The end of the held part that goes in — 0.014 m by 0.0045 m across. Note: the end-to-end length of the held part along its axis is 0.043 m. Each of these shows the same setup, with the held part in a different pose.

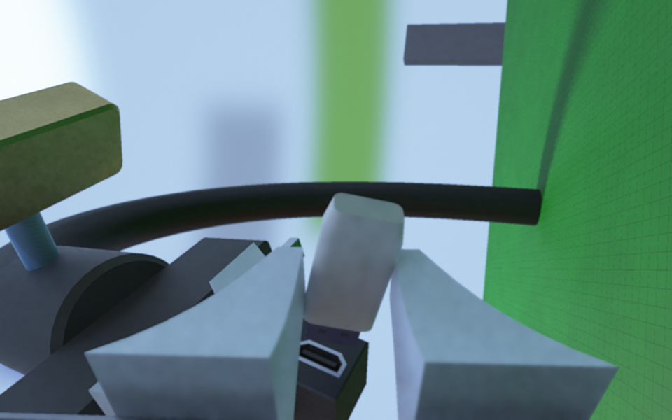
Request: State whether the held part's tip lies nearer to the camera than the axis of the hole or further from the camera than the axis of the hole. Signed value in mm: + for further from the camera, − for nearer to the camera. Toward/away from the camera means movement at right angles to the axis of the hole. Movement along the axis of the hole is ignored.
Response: -2.1
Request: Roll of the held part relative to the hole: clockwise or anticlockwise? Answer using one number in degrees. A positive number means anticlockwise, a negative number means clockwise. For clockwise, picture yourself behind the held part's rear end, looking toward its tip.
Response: +25
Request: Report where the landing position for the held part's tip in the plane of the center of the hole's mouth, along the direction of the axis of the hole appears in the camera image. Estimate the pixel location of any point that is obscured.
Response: [331, 361]
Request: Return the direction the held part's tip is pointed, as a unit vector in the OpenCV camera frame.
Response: [-0.20, 0.83, 0.52]

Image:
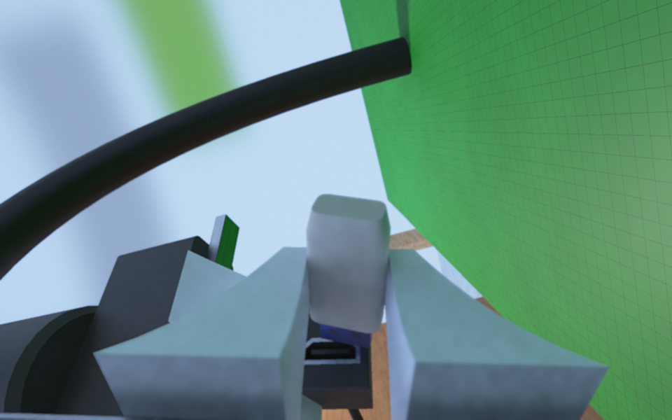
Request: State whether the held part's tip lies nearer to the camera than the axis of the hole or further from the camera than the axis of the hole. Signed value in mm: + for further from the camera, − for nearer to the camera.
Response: +0.2
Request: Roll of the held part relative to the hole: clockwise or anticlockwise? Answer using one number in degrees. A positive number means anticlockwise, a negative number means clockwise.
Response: -13
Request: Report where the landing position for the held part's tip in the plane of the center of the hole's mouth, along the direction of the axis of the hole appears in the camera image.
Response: [348, 344]
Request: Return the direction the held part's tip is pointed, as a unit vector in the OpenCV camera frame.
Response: [0.00, 0.84, 0.54]

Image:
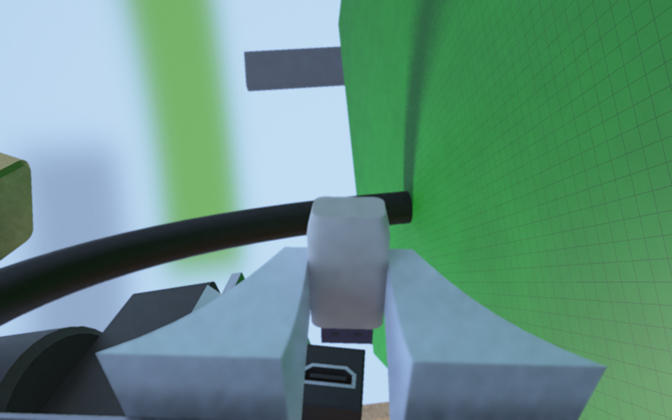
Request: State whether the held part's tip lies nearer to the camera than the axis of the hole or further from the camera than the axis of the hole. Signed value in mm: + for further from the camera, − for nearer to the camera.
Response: -2.0
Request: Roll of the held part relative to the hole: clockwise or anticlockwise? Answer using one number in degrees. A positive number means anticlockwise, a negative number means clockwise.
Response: +4
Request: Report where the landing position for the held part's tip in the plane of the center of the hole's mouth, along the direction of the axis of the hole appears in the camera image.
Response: [344, 381]
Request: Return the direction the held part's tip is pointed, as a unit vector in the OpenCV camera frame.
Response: [0.00, 0.84, 0.54]

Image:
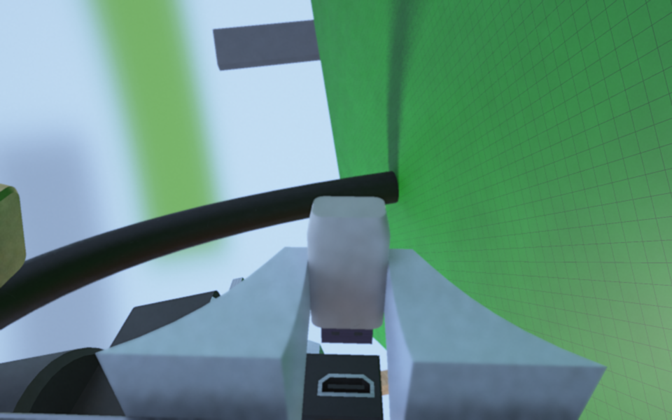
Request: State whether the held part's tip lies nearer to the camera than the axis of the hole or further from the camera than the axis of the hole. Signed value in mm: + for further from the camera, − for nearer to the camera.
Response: 0.0
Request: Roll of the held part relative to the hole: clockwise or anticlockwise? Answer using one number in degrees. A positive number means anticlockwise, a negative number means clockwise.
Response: 0
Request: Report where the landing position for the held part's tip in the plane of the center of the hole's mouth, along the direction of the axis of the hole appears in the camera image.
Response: [346, 385]
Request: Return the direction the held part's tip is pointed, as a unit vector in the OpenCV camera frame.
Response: [0.00, 0.84, 0.54]

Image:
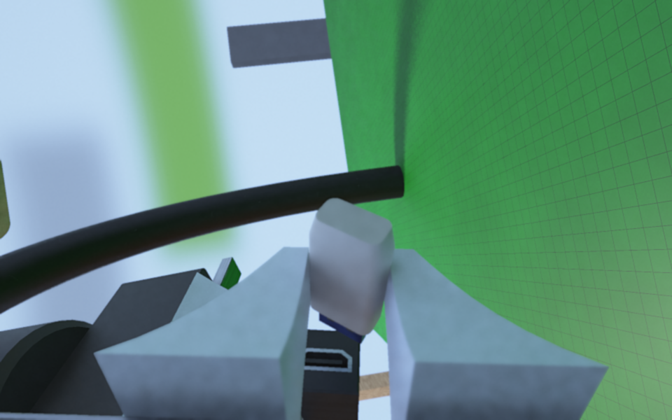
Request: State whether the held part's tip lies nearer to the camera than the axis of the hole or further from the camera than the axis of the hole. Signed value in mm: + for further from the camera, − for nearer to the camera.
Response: +1.5
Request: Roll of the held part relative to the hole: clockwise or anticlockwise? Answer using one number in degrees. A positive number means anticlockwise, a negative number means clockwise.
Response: -27
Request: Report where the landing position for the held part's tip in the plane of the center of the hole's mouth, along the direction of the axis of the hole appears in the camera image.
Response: [343, 355]
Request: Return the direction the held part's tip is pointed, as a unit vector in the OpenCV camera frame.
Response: [-0.04, 0.72, 0.69]
